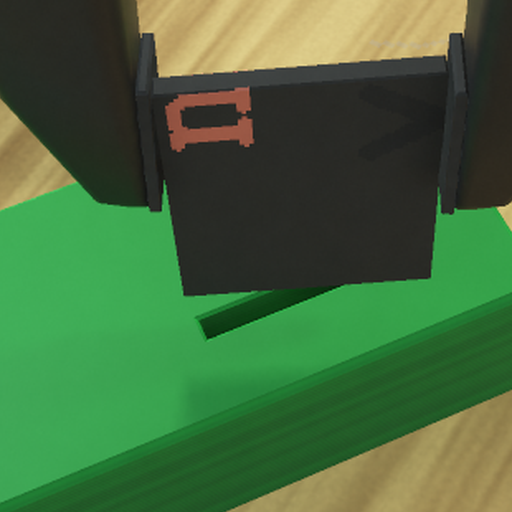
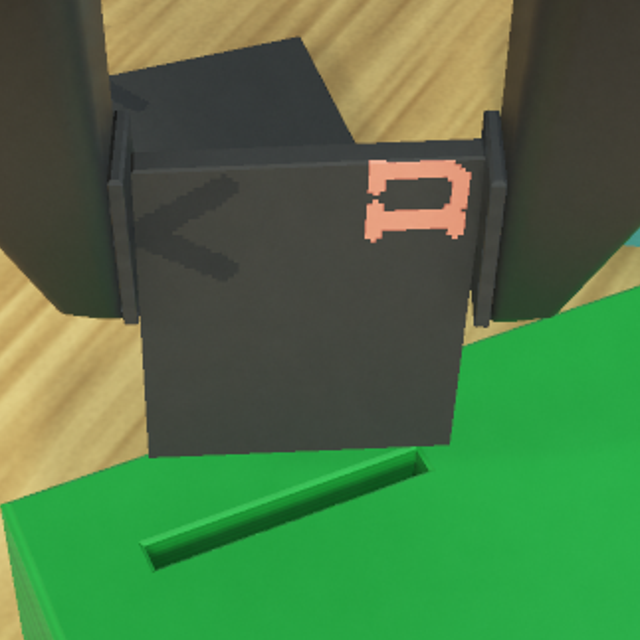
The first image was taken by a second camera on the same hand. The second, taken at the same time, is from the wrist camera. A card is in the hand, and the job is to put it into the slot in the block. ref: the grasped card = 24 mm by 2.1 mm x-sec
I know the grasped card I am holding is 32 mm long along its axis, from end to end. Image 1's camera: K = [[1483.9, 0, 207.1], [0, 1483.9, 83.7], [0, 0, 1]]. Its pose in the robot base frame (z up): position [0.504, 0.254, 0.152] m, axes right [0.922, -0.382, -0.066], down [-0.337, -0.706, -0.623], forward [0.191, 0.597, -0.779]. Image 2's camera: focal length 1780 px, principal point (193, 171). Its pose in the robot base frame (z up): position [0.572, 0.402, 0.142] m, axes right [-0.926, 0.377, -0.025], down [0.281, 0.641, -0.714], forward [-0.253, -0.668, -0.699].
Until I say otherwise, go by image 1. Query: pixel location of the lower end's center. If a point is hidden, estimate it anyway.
(306, 279)
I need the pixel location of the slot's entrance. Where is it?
(313, 284)
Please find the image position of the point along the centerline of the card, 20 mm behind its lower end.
(301, 160)
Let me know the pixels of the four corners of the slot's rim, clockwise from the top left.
(198, 318), (415, 232), (426, 250), (207, 338)
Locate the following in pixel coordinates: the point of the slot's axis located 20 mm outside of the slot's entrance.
(311, 170)
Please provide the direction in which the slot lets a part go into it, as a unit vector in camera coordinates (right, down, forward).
[0.07, 0.62, 0.78]
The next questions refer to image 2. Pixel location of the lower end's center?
(298, 442)
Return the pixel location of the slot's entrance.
(288, 505)
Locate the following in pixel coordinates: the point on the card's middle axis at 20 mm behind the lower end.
(304, 274)
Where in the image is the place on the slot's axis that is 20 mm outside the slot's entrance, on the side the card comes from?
(292, 346)
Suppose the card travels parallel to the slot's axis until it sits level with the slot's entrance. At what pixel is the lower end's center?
(297, 480)
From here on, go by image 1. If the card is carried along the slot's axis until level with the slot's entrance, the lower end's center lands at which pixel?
(306, 305)
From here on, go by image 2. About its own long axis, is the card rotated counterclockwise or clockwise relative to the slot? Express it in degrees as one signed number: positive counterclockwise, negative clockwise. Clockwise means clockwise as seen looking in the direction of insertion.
-20
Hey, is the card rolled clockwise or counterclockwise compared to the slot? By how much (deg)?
20° clockwise
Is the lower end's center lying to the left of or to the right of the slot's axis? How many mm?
0.6 mm right
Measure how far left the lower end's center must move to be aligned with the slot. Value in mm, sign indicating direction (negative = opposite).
0.6
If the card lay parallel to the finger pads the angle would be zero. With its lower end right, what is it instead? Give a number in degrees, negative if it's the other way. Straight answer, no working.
-1
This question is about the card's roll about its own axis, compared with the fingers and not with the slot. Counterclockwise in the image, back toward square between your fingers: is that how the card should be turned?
No
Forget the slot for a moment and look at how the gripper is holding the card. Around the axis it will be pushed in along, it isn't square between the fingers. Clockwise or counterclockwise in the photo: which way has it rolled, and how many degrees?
counterclockwise, 5 degrees
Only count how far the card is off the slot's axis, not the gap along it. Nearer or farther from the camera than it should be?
farther
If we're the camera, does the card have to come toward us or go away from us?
toward us
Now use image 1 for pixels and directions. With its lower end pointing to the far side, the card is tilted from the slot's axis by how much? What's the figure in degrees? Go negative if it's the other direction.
0
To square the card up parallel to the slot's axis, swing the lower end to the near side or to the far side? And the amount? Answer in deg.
0°
